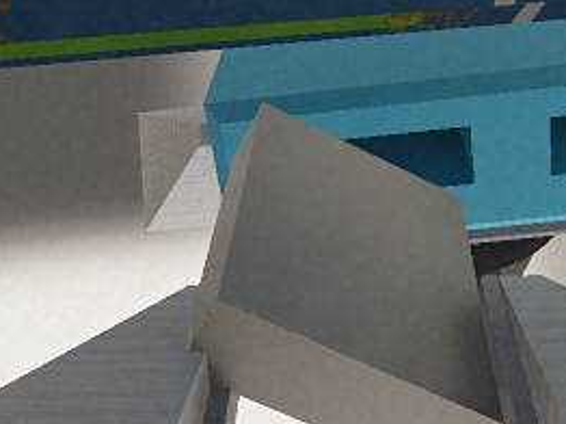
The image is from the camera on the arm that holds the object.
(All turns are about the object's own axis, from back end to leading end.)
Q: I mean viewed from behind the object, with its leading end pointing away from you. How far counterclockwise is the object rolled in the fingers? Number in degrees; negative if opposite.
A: -30

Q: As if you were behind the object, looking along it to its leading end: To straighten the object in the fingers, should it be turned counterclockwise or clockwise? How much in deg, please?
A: counterclockwise, 30°

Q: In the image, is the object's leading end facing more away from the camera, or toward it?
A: away

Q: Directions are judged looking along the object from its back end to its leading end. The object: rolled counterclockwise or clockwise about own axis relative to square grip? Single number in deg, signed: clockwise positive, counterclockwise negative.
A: 30
